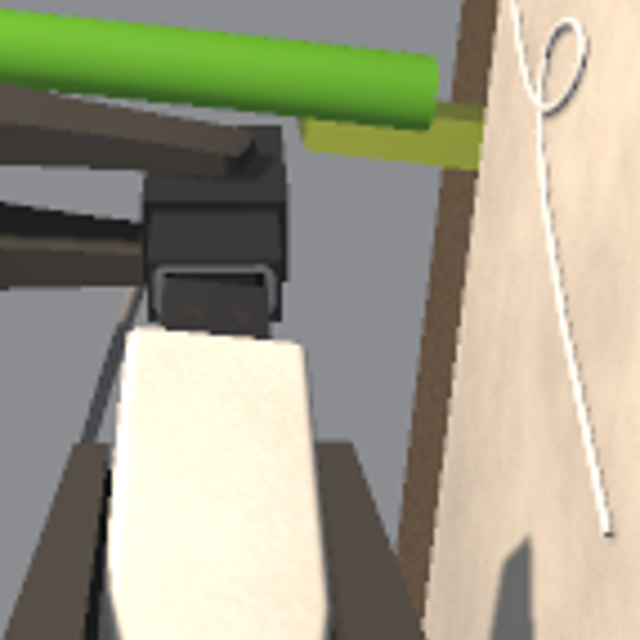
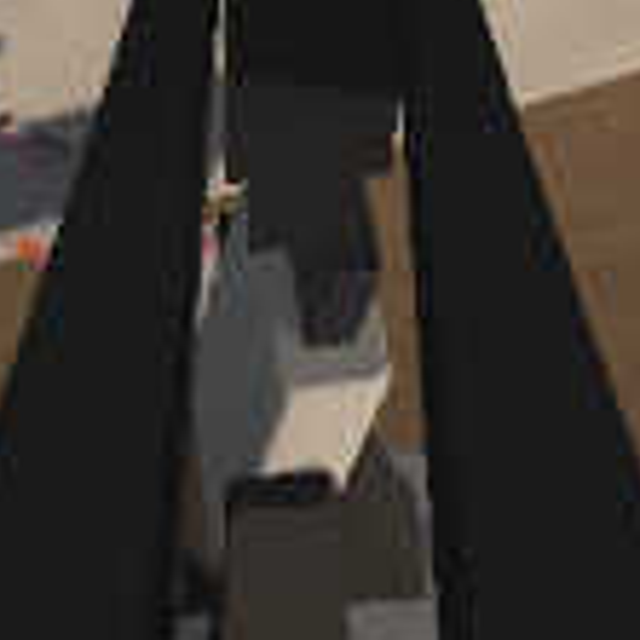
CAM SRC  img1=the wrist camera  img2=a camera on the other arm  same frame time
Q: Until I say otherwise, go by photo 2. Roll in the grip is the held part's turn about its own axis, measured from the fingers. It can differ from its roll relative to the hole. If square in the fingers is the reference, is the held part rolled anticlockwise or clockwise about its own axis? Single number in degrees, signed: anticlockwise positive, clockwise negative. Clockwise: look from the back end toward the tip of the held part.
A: -7
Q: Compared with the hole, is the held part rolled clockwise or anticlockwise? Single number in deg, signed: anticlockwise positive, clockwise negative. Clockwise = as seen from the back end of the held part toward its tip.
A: -8
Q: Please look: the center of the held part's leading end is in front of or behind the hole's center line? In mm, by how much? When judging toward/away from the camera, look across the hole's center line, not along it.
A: behind, 0.5 mm
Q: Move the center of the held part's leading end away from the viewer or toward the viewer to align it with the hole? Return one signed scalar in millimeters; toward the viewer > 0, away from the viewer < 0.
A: 0.5
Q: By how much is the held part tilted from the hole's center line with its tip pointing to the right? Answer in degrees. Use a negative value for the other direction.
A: 9
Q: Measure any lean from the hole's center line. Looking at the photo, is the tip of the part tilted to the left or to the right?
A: To the right.
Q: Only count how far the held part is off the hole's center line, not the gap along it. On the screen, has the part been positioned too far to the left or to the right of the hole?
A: It has been positioned too far to the right.
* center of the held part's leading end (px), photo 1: [213, 297]
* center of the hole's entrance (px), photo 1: [214, 291]
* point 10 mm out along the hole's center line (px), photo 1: [213, 334]
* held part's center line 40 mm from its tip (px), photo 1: [213, 593]
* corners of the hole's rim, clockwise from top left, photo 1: [162, 273], [265, 272], [265, 309], [163, 309]
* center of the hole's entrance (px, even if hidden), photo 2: [298, 145]
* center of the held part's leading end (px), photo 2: [342, 198]
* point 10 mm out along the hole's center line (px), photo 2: [297, 211]
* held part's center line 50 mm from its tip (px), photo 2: [244, 463]
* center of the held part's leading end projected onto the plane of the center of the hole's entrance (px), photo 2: [345, 142]
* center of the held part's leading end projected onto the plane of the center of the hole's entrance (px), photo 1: [214, 263]
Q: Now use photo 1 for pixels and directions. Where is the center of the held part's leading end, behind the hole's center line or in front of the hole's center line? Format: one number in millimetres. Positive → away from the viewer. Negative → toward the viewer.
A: -3.7
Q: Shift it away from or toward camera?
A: Away
